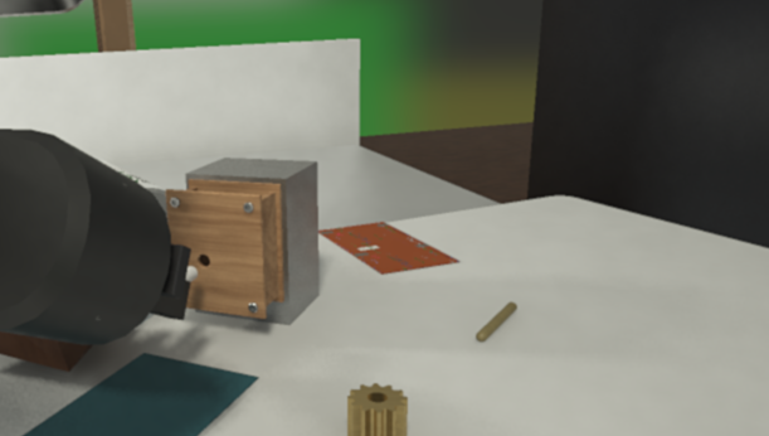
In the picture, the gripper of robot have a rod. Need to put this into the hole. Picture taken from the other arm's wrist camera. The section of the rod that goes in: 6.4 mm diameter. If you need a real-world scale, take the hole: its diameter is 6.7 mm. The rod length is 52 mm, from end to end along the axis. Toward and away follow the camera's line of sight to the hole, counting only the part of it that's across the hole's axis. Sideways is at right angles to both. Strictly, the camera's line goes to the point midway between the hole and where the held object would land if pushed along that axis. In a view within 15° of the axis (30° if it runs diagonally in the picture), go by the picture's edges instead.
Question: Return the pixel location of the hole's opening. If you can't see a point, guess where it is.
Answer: (203,261)
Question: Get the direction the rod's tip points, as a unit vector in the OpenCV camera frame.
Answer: [0.42, -0.30, 0.86]
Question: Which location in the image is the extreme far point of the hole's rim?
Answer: (198,264)
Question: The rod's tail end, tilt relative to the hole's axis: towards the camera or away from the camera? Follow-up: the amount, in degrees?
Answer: Can't tell exactly from this view: probably between 22 degrees towards and 17 degrees away. I'd look again from closer, or from another side.
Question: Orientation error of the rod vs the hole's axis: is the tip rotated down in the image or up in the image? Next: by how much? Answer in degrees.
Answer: Unclear from this view: probably between 11 degrees up and 22 degrees down. A closer look or another angle would help.
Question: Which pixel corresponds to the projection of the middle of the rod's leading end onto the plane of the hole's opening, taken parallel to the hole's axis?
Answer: (203,265)
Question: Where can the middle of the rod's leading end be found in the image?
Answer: (192,272)
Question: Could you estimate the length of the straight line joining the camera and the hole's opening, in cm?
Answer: 34.3 cm
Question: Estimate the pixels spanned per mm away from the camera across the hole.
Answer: 1.7
